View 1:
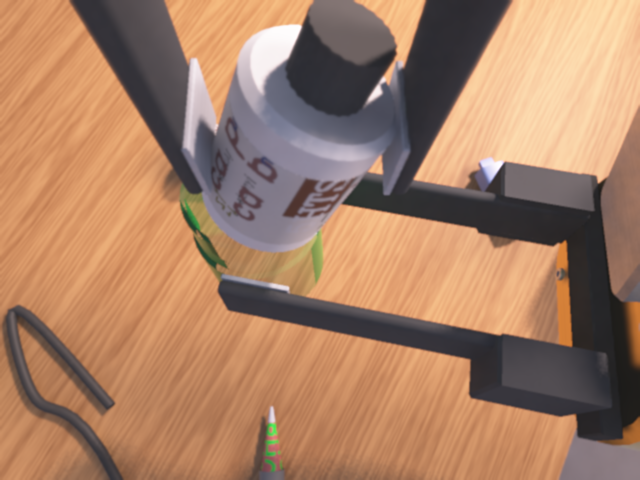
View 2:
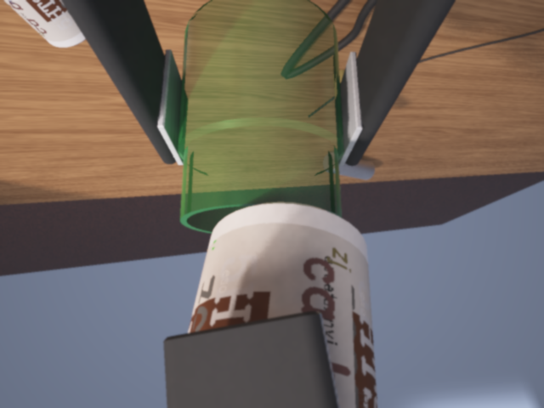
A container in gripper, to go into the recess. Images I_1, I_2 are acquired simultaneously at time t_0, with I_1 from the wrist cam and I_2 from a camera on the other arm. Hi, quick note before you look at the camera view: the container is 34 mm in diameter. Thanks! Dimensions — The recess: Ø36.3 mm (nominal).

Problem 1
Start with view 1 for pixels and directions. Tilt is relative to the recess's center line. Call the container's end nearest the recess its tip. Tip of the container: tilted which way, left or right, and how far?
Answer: 24° to the left
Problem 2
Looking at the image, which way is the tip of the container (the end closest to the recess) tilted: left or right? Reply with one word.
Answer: left
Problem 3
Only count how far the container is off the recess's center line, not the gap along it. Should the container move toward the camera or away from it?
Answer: away
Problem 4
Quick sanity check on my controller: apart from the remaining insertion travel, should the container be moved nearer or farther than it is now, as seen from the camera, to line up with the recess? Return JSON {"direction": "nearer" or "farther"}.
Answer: {"direction": "farther"}
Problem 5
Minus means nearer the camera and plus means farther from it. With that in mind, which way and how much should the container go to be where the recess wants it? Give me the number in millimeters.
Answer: +9.2 mm
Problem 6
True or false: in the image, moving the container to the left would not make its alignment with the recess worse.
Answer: True
